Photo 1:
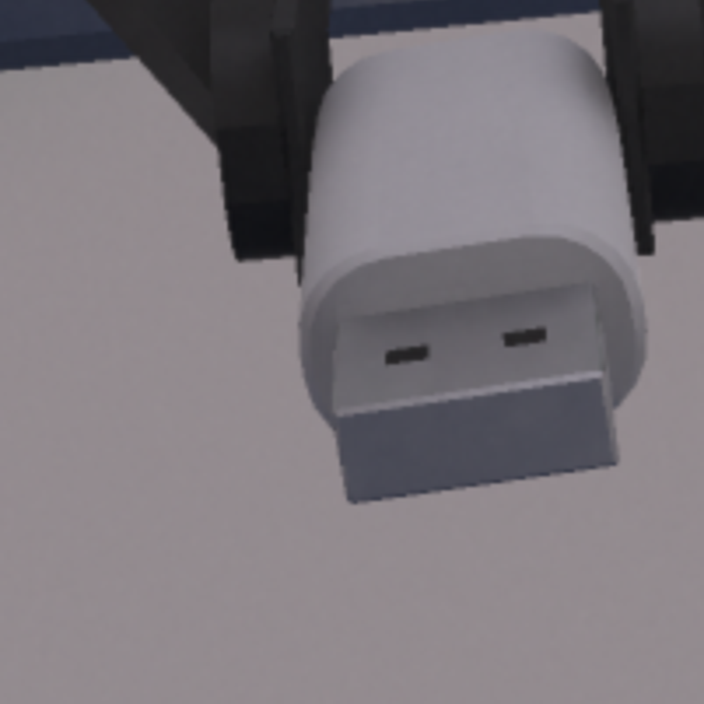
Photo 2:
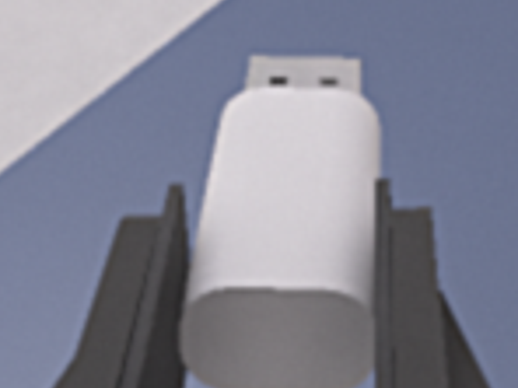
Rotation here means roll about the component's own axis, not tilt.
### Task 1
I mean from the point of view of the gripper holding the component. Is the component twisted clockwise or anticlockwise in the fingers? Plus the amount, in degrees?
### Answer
4° clockwise
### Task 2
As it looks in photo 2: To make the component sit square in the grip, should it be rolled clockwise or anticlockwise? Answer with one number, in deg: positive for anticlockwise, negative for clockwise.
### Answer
4
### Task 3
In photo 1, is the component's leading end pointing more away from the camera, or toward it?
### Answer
Toward
